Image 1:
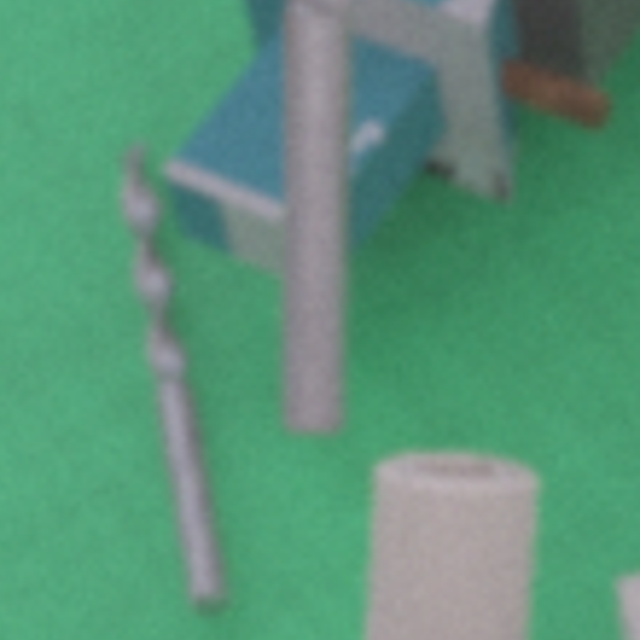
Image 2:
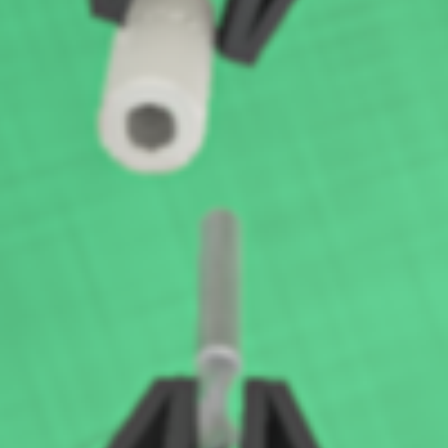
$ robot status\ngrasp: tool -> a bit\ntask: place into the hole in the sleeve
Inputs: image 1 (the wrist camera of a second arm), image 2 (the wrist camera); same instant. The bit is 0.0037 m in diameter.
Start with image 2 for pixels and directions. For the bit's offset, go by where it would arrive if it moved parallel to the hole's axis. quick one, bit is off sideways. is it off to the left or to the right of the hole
to the right

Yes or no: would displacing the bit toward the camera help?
Yes

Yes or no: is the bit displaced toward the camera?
No

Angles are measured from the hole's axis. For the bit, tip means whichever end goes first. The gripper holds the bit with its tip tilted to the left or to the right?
The tip is tilted to the left.
